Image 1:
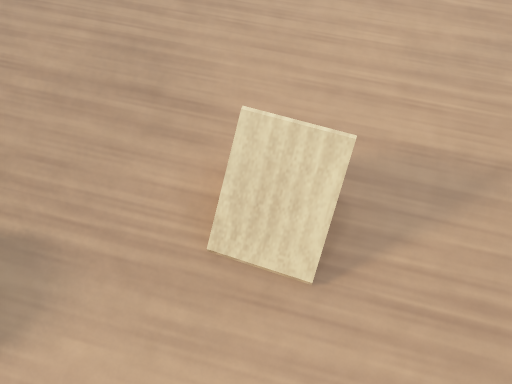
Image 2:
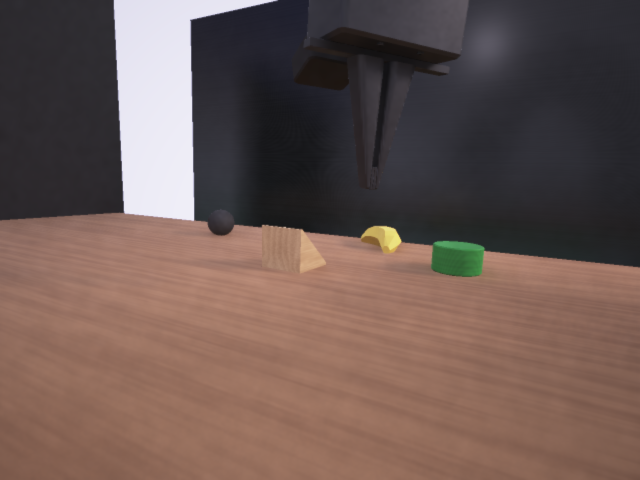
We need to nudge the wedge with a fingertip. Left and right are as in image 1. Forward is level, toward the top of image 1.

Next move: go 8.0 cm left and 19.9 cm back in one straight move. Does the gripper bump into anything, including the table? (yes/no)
no
